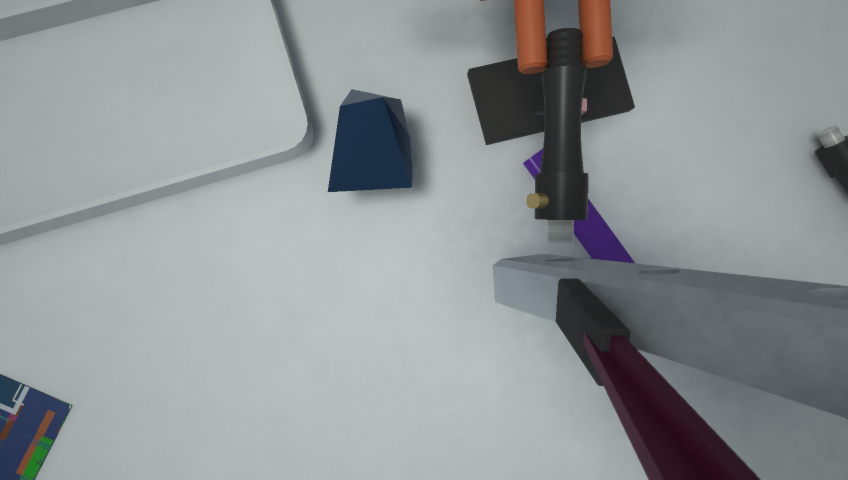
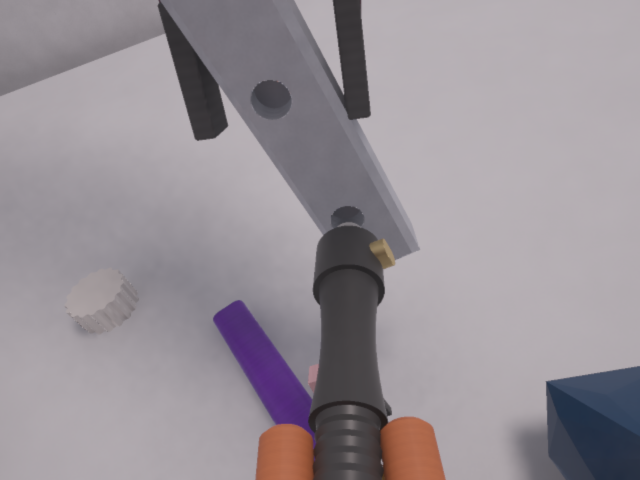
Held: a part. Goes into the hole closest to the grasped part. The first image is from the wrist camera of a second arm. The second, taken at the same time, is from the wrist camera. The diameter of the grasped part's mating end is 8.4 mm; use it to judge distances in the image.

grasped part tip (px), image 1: (560, 242)
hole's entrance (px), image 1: (561, 259)
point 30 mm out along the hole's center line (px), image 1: (556, 168)
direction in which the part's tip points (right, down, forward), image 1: [0.00, 1.00, 0.08]
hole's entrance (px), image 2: (347, 220)
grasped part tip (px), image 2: (348, 234)
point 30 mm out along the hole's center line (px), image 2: (356, 295)
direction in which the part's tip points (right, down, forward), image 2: [0.05, -0.61, 0.79]
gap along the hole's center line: 5.8 mm
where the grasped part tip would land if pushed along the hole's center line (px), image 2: (347, 221)
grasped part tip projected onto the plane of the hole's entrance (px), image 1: (561, 259)
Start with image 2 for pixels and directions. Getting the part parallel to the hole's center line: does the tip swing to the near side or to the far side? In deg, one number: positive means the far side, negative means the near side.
-0.6
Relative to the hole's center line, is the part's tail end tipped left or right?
left
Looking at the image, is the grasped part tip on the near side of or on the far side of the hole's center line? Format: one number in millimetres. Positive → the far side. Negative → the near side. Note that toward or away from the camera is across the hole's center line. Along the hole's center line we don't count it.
0.5
